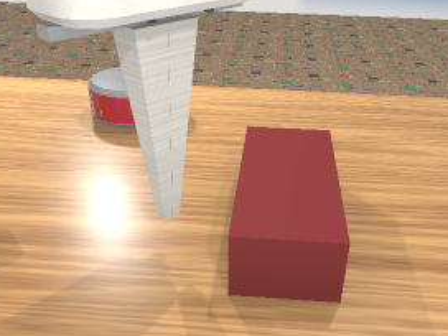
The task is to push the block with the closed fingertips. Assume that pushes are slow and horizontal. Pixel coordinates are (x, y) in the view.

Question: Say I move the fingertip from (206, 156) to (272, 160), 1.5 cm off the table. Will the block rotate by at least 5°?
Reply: Yes
